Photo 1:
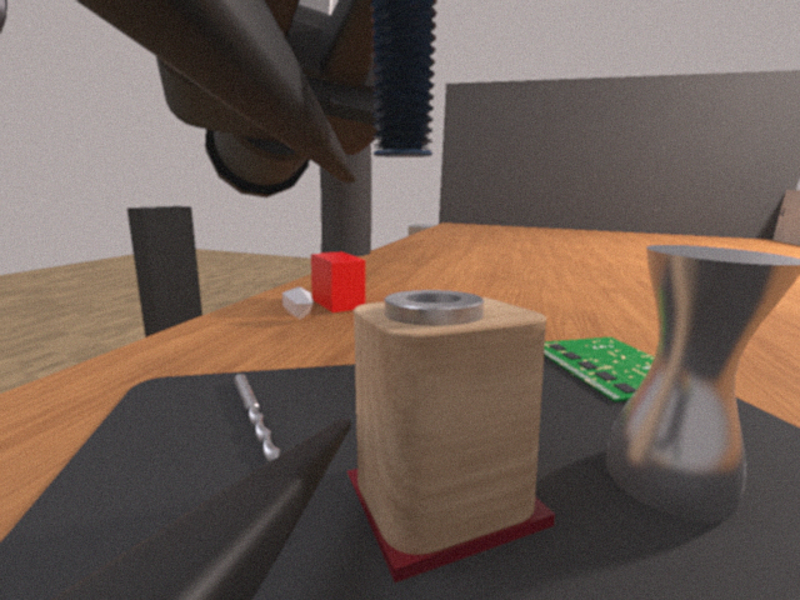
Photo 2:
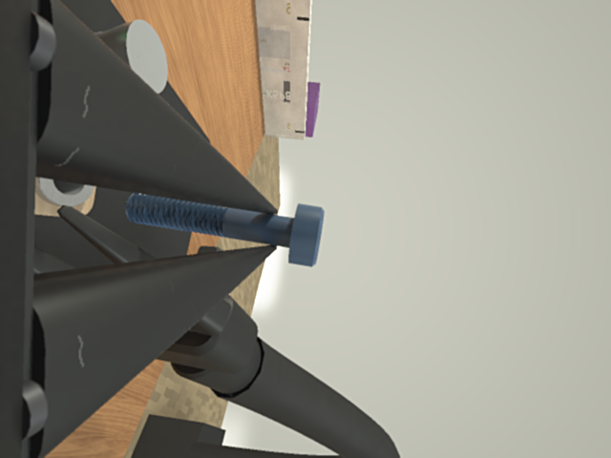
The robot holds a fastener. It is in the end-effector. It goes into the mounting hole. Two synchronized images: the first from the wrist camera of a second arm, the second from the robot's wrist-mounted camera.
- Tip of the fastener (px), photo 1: (402, 156)
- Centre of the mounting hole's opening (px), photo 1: (433, 297)
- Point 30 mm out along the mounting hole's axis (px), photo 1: (435, 190)
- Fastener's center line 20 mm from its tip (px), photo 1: (403, 70)
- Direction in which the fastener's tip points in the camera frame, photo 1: [0.00, 0.96, 0.29]
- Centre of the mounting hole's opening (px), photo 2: (69, 179)
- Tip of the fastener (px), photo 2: (135, 207)
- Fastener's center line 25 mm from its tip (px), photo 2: (183, 215)
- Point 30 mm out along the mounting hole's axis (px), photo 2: (121, 185)
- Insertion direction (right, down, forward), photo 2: [-0.98, -0.12, 0.12]
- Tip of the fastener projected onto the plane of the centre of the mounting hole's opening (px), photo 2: (69, 199)
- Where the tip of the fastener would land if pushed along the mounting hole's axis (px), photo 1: (403, 301)
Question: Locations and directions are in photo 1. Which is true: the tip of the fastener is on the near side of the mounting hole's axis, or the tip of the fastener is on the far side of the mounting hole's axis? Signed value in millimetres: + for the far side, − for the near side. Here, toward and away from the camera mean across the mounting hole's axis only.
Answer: -5.6
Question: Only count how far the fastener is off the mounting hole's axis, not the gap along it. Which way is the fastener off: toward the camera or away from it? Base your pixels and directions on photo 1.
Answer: Toward the camera, 5.6 mm.
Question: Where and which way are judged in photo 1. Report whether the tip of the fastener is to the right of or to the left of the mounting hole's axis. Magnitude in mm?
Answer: Left, 8.6 mm
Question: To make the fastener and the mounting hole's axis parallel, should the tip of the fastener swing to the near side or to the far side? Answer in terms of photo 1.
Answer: Near side
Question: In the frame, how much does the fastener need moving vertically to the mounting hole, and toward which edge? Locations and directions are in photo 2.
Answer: 10.3 mm, toward the top edge
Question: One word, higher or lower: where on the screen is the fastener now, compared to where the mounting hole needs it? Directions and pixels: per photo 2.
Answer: lower
